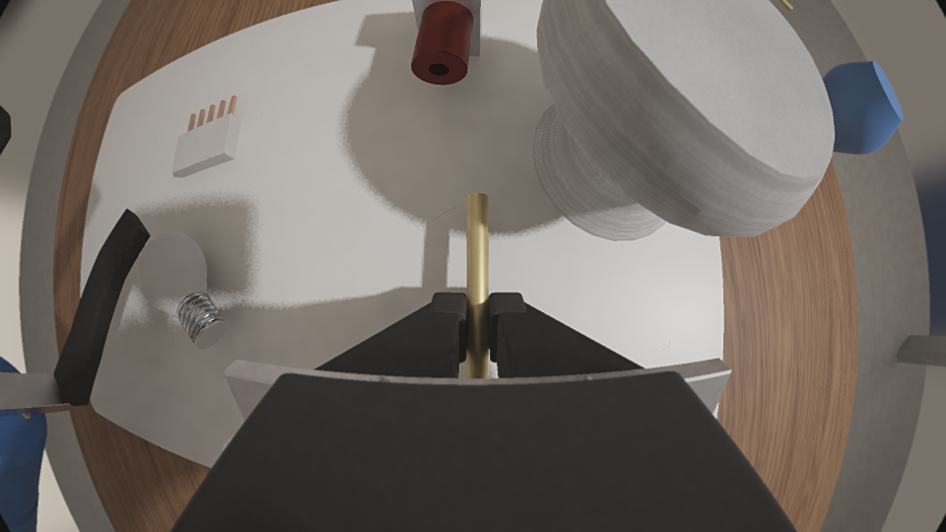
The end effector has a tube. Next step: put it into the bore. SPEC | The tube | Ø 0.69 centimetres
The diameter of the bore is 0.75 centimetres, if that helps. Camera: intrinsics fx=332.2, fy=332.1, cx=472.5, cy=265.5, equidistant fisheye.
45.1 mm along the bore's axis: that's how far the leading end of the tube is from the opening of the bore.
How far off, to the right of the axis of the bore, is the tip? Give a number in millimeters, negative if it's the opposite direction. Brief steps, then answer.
Tip at (477, 196), bore at (438, 69)
Gap along the axis ≈ 45.1 mm
Pushed straight in, it lands at (485, 84)
Its miss has a component of 48.5 px to the right
Scale that way ≈ 2.76 px/mm
Offset = 48.5 / 2.76 = 17.6 mm
Answer: 17.6
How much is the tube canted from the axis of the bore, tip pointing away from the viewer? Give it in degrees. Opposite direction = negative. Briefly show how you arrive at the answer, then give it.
Tip at (477, 196)
50 mm back along its center line: (477, 353)
If it were straight, that would be at (465, 351)
The difference has a component of 2.2 px toward the viewer
At about 0.63 px/mm, that's 2.2 / 0.63 = 3.5 mm
Its rear end leans asin(3.5 / 50) = 4° that way, so its tip points away from the viewer
Answer: 4
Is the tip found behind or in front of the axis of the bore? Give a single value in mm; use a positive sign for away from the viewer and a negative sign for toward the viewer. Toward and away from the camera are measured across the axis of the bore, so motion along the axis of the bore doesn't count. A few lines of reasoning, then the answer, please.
Tip at (477, 196), bore at (438, 69)
Gap along the axis ≈ 45.1 mm
Pushed straight in, it lands at (485, 84)
Its miss has a component of 10.3 px away from the viewer
Scale that way ≈ 1.58 px/mm
Offset = 10.3 / 1.58 = 6.5 mm
Answer: 6.5
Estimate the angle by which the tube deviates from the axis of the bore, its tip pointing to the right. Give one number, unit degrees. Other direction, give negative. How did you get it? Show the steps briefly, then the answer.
Tip at (477, 196)
50 mm back along its center line: (477, 353)
If it were straight, that would be at (465, 351)
The difference has a component of 10.8 px to the right
At about 3.19 px/mm, that's 10.8 / 3.19 = 3.4 mm
Its rear end leans asin(3.4 / 50) = 4° that way, so its tip points to the left
Answer: -4
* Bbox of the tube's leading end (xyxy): [467, 193, 487, 200]
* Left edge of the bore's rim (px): (428, 69)
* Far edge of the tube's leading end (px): (476, 200)
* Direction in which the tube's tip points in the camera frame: [0.00, -0.99, 0.15]
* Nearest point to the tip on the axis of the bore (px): (422, 185)
